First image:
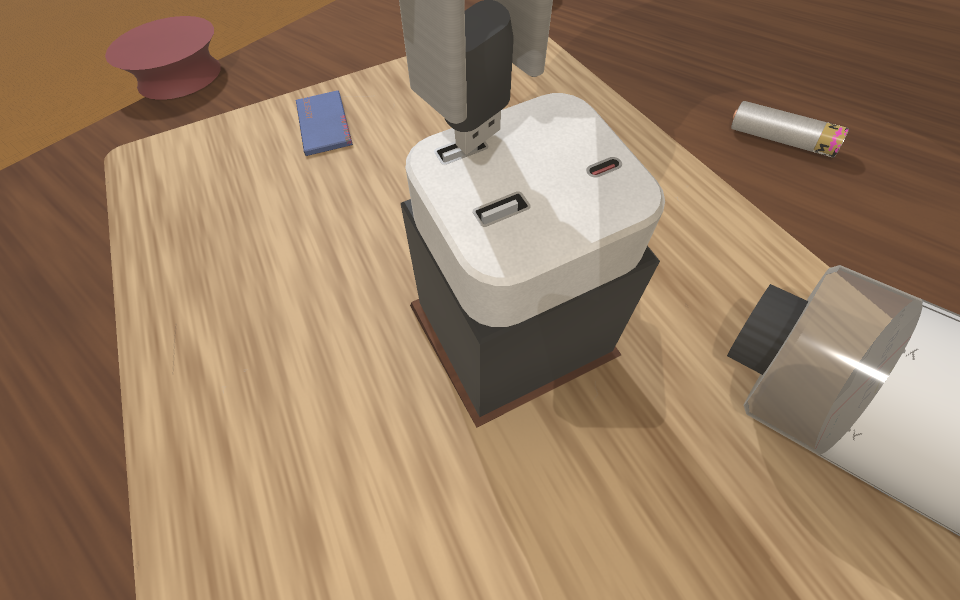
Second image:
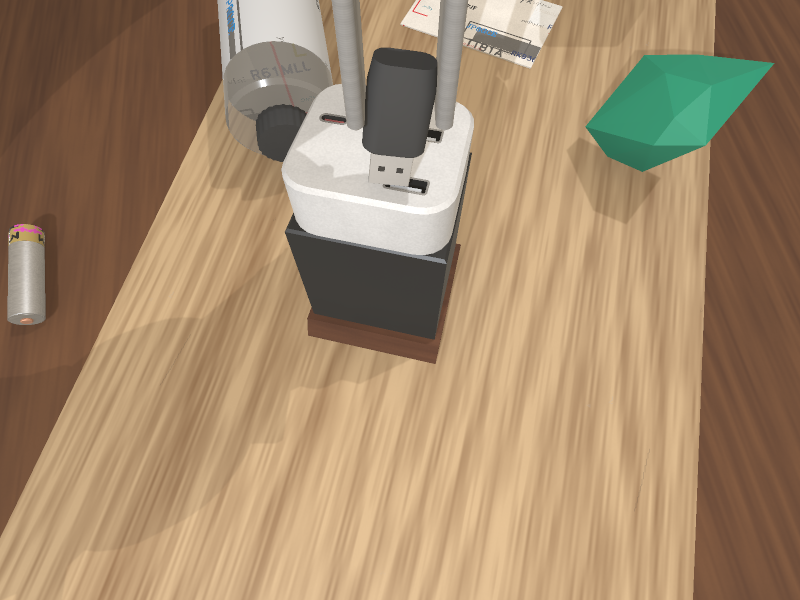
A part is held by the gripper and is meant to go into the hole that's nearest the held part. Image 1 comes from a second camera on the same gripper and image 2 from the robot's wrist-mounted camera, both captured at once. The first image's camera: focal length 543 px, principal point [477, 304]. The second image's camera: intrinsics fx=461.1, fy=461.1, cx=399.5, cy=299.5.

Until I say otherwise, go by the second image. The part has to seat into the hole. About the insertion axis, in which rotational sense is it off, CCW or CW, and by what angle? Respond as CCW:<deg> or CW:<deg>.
CCW:13
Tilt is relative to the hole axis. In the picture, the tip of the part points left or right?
left
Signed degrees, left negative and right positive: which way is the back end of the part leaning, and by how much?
+8°
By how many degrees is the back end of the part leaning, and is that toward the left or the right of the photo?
8°, toward the right.
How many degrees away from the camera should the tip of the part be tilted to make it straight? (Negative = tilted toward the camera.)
7°
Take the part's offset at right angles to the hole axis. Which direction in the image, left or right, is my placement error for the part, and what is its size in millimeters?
Left, 5.4 mm
